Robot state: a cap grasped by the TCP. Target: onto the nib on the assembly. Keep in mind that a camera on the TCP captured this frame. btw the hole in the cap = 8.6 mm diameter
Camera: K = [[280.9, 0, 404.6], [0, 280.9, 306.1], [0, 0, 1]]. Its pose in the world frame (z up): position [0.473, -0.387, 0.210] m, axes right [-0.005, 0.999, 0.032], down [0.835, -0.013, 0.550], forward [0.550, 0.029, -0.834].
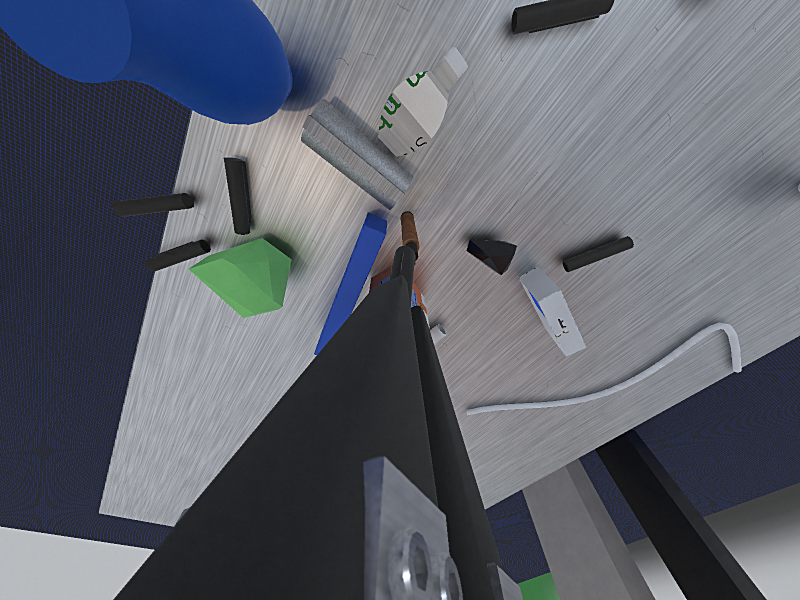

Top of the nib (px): (413, 263)
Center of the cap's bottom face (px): (404, 255)
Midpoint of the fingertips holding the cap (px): (399, 299)
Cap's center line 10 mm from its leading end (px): (403, 264)
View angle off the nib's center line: 25 deg
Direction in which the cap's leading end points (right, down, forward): [0.07, -0.60, 0.80]
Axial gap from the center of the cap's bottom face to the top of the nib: 1 mm
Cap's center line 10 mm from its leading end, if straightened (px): (405, 263)
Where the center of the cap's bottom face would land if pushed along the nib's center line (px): (404, 254)
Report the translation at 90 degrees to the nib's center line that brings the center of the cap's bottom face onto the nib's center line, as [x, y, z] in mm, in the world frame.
[5.4, 4.6, 0.0]
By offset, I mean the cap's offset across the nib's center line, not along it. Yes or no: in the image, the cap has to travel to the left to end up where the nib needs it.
No
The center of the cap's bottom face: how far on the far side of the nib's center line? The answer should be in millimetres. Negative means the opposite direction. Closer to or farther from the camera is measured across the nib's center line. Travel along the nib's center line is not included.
-6
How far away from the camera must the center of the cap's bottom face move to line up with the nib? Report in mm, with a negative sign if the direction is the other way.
6
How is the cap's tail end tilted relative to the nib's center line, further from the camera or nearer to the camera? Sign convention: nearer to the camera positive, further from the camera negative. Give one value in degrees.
-3
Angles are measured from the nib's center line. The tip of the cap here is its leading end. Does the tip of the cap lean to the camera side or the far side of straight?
It leans to the camera side, by 3°.
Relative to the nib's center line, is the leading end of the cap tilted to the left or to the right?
Right
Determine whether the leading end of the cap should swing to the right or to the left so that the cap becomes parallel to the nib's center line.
Left
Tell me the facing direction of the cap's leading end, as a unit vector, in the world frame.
[-0.06, 0.10, -0.99]
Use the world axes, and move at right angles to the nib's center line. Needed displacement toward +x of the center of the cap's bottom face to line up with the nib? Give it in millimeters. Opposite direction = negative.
5
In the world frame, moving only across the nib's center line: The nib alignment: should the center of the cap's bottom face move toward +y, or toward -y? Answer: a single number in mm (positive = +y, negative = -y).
5
